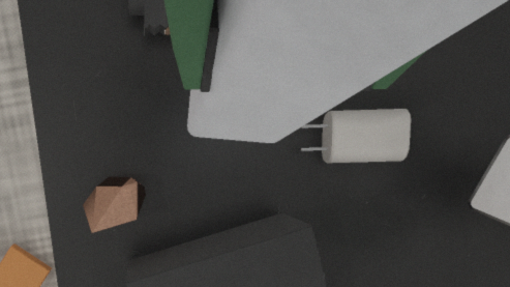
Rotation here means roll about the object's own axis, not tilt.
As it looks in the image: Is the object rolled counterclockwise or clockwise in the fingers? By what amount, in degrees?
5.0° clockwise
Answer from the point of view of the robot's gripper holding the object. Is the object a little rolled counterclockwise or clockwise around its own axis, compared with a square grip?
clockwise
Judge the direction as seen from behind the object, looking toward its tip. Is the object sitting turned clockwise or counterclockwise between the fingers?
clockwise
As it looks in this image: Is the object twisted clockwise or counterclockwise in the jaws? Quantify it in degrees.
5.0° clockwise
